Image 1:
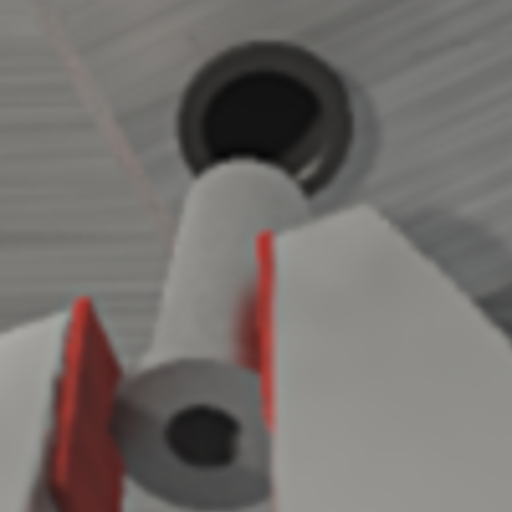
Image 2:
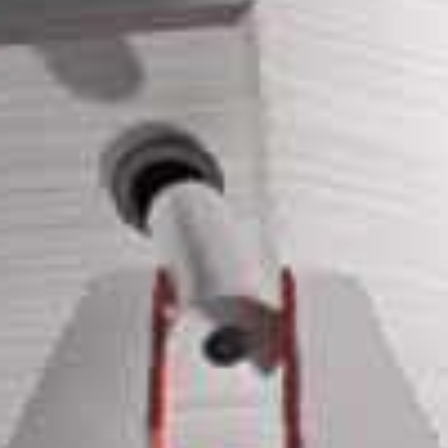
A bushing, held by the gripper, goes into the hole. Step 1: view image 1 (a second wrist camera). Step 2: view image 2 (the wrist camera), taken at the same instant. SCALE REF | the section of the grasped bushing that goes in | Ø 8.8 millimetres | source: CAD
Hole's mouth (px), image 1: (265, 130)
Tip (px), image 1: (247, 214)
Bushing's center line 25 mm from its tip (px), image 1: (205, 436)
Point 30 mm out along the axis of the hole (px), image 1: (283, 329)
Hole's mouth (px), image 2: (168, 193)
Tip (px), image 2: (188, 217)
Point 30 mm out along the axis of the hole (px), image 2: (160, 357)
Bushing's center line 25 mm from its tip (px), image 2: (226, 345)
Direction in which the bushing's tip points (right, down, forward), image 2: [-0.17, -0.57, 0.81]
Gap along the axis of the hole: 8.2 mm
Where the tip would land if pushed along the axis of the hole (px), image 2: (189, 177)
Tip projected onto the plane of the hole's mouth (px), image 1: (243, 166)
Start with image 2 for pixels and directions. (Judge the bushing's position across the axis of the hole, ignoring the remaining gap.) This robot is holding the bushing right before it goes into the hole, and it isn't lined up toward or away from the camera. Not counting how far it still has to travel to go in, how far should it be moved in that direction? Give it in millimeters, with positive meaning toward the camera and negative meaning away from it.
-2.2 mm
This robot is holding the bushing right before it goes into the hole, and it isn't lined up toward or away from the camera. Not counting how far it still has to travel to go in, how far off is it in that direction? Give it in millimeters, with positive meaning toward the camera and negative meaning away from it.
+2.2 mm
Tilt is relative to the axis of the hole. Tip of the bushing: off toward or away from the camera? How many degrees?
Away, 4°
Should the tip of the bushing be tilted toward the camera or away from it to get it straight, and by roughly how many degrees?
Toward the camera, 4°
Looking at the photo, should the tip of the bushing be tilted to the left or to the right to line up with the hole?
To the right.
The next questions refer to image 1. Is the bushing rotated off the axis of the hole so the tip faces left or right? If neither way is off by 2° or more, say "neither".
Right
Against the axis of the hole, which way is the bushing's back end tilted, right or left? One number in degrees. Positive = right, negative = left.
-8
